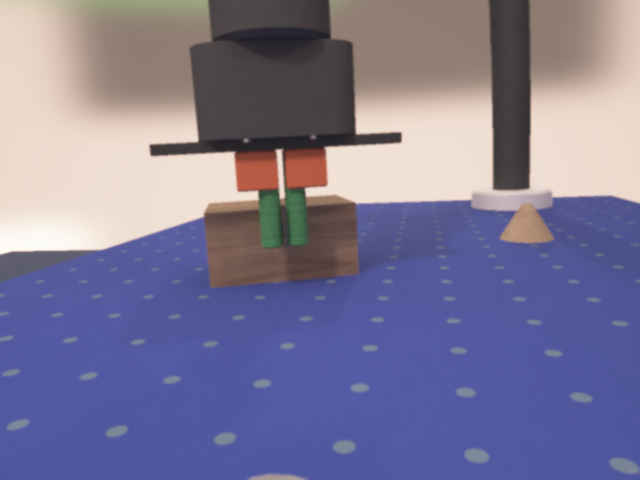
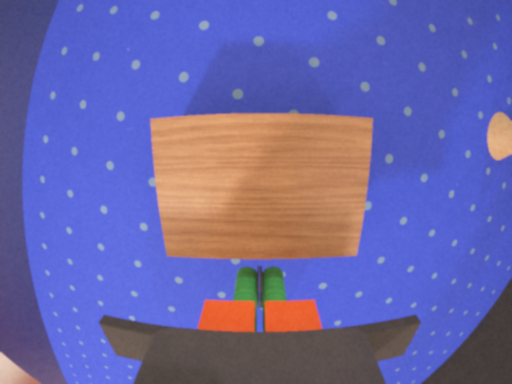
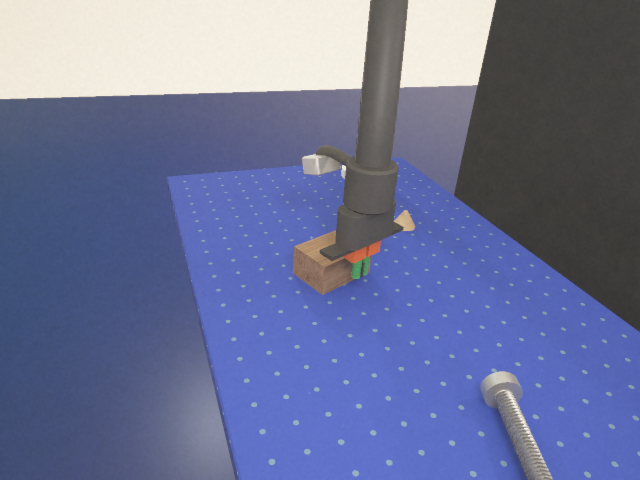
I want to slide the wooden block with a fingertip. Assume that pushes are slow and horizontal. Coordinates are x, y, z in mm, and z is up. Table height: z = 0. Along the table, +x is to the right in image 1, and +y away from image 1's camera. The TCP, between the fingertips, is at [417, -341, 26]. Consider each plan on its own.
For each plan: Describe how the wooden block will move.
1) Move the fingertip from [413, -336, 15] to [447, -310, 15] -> It slides, and turns counterclockwise by about 15° (seen from above).
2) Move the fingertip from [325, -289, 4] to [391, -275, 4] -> It slides, and turns clockwise by about 15° (seen from above).
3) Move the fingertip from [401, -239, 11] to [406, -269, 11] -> It slides along with almost no turn.
